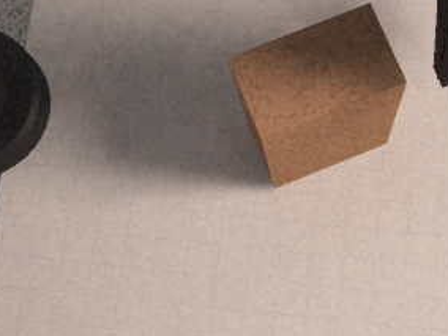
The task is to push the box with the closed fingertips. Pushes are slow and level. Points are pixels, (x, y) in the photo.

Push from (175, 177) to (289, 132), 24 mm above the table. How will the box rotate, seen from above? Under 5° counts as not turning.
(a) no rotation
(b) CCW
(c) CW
a
